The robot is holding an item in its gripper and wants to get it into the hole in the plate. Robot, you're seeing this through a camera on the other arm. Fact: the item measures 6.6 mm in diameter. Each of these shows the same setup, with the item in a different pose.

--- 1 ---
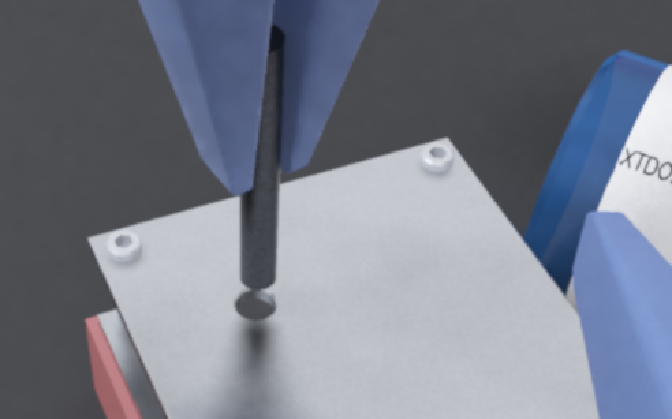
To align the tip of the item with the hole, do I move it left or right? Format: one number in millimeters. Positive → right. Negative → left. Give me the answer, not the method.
-0.3
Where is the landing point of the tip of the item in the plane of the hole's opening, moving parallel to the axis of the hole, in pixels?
(257, 303)
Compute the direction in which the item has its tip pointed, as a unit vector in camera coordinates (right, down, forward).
[0.00, 0.58, 0.82]
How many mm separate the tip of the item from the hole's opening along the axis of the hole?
7.6 mm

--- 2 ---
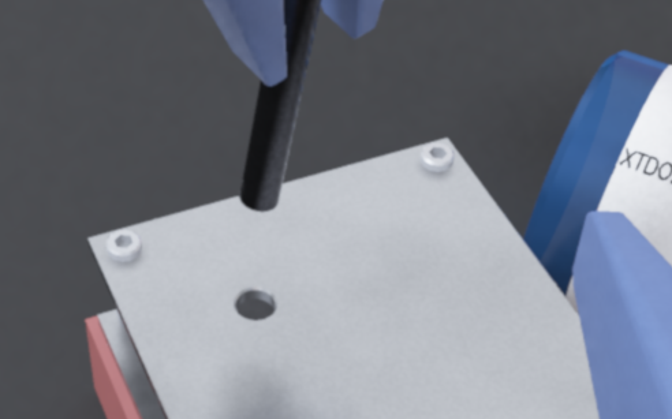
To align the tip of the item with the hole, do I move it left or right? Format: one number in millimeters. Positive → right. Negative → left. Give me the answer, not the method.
-0.1
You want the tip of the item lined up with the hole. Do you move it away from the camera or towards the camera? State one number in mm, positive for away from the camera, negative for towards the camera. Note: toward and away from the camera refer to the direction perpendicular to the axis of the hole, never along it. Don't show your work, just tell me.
0.1
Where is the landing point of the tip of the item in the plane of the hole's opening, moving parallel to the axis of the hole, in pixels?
(256, 304)
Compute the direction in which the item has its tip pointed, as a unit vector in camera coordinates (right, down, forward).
[-0.14, 0.68, 0.72]
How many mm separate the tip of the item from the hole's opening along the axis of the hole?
26.9 mm

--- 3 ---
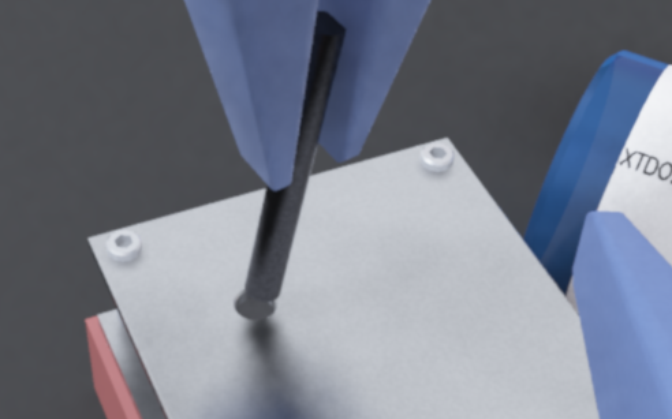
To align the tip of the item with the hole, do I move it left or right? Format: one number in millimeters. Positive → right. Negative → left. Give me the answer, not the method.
-1.2
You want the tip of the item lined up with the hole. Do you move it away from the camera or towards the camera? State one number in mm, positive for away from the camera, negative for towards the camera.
1.4
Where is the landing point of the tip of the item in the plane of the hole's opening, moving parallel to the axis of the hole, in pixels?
(261, 309)
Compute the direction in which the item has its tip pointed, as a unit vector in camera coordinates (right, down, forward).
[-0.16, 0.69, 0.71]
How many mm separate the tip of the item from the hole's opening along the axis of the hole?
5.6 mm

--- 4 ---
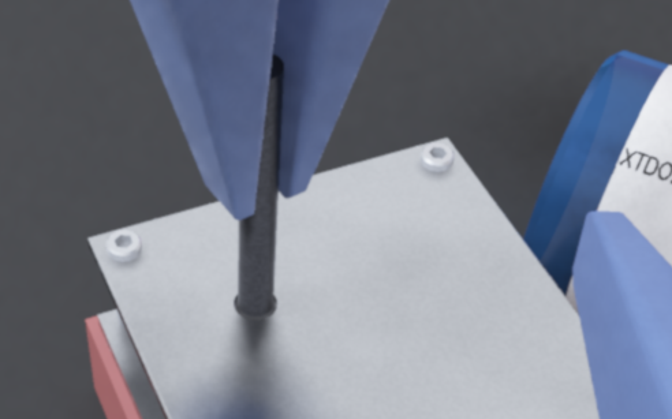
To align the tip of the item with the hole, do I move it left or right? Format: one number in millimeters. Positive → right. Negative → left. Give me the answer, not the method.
0.0
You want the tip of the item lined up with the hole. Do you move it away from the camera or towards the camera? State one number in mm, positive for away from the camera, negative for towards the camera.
0.0
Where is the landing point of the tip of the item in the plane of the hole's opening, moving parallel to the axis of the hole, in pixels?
(255, 303)
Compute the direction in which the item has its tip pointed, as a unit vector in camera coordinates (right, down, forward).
[-0.01, 0.62, 0.79]
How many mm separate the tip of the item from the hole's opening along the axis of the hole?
0.1 mm

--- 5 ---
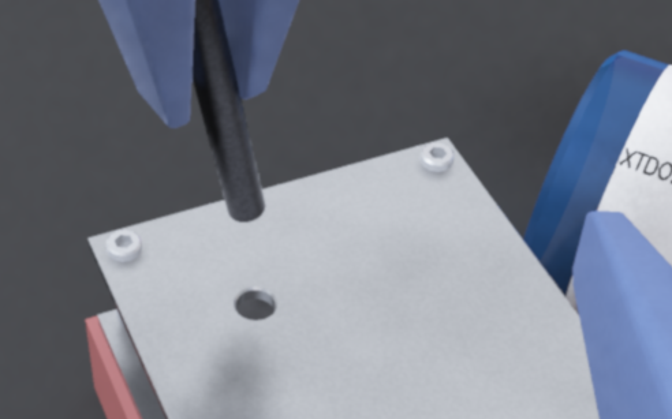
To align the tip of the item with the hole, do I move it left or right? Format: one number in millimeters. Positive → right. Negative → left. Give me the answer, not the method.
2.0
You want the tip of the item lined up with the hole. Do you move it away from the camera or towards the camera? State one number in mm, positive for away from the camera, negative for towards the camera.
-3.5
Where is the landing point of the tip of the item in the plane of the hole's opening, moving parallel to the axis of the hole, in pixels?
(245, 288)
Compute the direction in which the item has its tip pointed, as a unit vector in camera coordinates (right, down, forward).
[0.16, 0.54, 0.83]
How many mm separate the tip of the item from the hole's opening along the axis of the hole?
21.2 mm

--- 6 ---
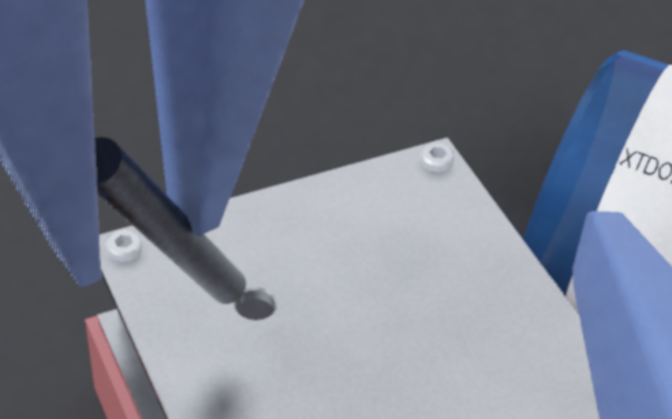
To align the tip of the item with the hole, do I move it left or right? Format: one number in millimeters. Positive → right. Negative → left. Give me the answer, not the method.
4.9
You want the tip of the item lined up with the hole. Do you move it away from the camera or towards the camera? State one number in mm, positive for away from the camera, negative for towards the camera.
9.1
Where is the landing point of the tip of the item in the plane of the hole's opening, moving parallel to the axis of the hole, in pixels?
(227, 342)
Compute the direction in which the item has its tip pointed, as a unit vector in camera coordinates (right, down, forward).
[0.30, 0.25, 0.92]
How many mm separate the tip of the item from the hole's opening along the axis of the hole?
15.3 mm

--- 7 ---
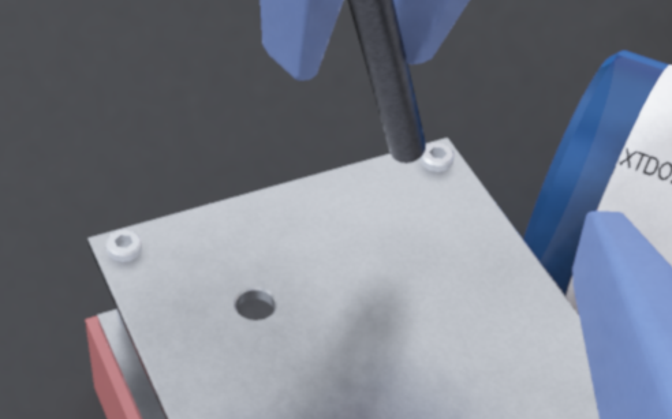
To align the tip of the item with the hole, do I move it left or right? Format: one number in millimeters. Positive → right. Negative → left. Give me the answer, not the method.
-24.7
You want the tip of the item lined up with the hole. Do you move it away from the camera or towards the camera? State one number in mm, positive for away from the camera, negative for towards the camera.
-21.5
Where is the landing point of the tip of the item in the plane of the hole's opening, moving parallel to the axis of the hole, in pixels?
(395, 230)
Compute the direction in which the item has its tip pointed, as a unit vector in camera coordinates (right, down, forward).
[0.25, 0.38, 0.89]
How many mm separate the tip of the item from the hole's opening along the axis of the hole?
21.3 mm

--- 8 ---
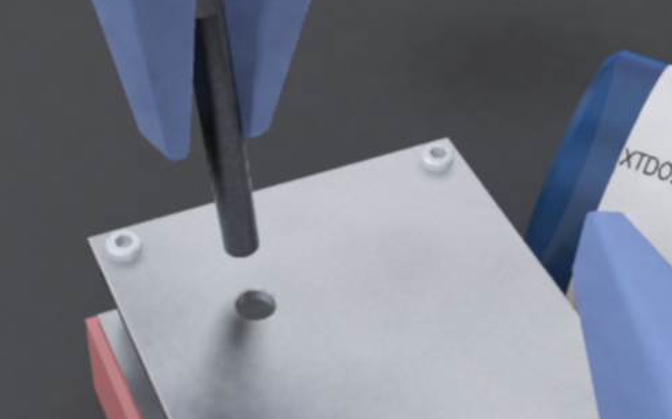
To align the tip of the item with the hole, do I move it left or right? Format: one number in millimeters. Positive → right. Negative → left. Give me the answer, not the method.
2.8
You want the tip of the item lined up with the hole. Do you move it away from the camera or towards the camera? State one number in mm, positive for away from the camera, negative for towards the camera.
-5.0
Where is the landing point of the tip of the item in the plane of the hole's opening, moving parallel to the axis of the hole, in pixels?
(240, 282)
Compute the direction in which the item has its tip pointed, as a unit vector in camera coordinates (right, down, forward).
[0.11, 0.57, 0.82]
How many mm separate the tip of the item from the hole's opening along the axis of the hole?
10.5 mm
